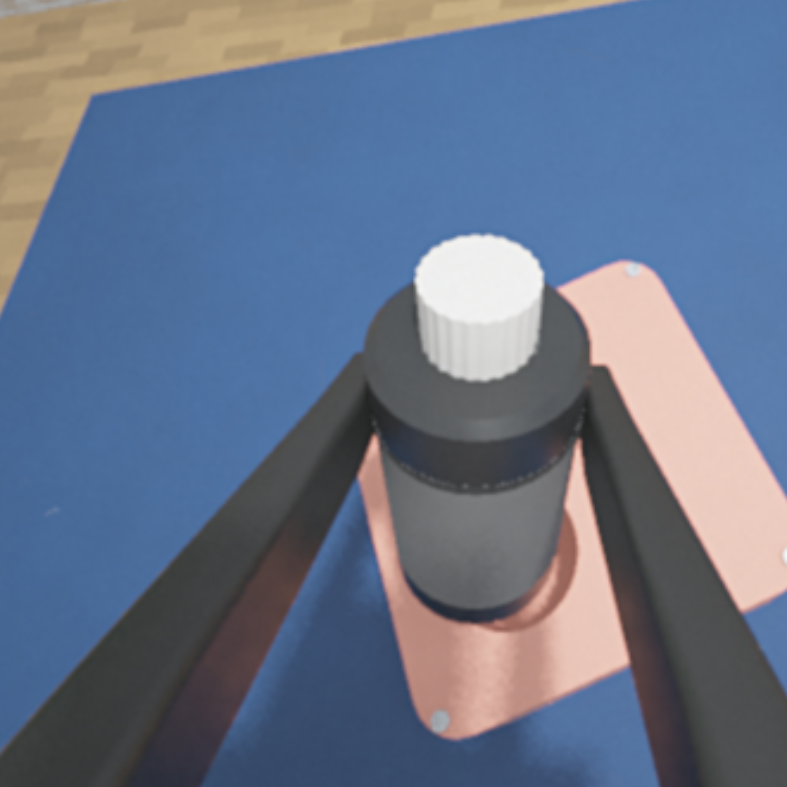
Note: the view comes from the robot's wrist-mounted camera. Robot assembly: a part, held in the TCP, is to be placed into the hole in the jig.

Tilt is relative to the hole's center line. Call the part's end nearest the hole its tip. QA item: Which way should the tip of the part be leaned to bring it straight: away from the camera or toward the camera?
The tip should be leaned 6.8° toward the camera.

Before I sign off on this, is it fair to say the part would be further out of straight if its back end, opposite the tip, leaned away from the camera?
No

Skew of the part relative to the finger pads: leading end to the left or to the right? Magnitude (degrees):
0.0°
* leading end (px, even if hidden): (478, 545)
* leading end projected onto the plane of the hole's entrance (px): (512, 561)

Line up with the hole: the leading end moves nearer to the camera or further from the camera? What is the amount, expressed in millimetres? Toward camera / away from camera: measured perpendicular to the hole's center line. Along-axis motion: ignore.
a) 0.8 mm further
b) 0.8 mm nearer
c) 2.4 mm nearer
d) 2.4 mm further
d

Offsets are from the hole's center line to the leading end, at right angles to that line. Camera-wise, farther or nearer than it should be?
Nearer
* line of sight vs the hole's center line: 16.2°
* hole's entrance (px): (506, 551)

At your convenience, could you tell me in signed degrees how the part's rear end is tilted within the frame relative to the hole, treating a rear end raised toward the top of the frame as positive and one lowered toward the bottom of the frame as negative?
+22.5°
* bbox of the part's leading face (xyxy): [408, 482, 547, 618]
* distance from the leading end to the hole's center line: 3.0 mm
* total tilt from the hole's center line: 23.4°
